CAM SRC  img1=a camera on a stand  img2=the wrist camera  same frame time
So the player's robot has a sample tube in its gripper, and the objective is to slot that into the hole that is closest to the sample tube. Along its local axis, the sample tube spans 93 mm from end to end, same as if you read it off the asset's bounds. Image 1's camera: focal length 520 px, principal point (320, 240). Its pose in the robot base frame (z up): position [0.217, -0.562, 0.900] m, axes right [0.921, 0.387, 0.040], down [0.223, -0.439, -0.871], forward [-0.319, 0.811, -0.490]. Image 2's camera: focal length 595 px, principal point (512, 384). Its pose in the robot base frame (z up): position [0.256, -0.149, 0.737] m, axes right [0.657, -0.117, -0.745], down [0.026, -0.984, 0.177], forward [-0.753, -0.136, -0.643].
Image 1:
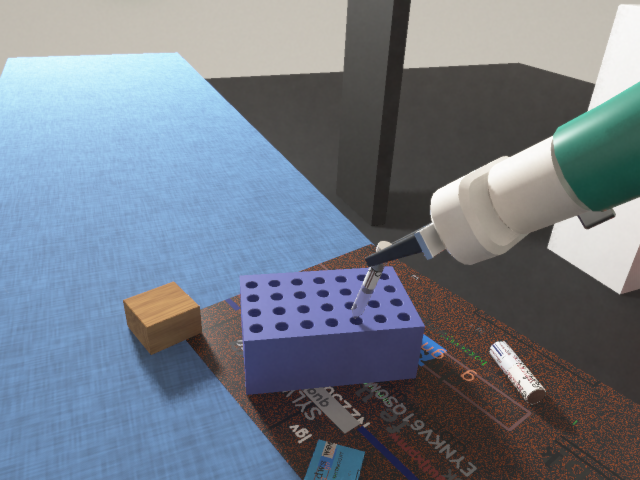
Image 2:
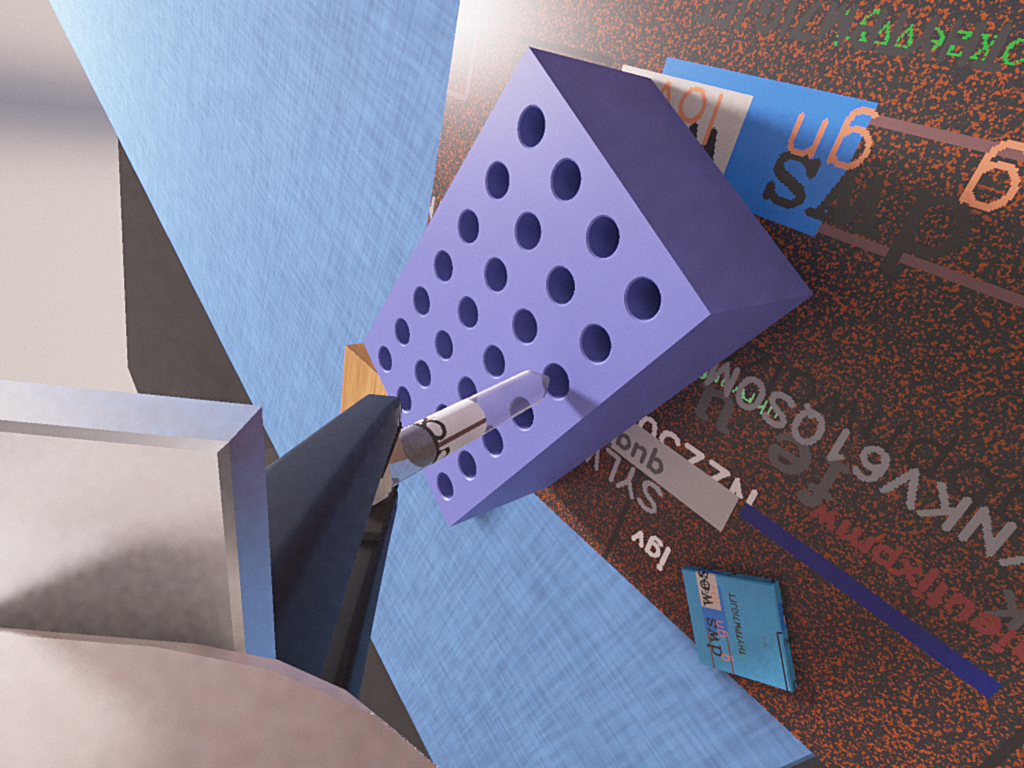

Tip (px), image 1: (354, 317)
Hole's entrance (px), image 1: (356, 320)
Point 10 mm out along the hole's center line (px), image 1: (357, 312)
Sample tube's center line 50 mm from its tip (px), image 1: (370, 281)
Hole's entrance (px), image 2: (555, 381)
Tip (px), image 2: (546, 379)
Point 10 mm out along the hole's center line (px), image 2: (535, 386)
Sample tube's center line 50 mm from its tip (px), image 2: (461, 423)
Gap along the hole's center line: 2 mm
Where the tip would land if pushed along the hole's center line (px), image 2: (549, 378)
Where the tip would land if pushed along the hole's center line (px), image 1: (354, 319)
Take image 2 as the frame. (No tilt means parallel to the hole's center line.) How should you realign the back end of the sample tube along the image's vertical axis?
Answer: Tilt it up
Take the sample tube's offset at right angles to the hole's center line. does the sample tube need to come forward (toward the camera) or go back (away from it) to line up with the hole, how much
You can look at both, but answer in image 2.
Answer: forward, 2 mm
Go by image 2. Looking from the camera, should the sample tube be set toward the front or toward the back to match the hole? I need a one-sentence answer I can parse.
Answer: It should be set toward the front.
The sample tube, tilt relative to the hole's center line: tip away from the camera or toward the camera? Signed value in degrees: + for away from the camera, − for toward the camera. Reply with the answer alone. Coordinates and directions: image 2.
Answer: +14
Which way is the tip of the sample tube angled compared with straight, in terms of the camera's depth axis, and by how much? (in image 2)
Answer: Away from the camera, 14°
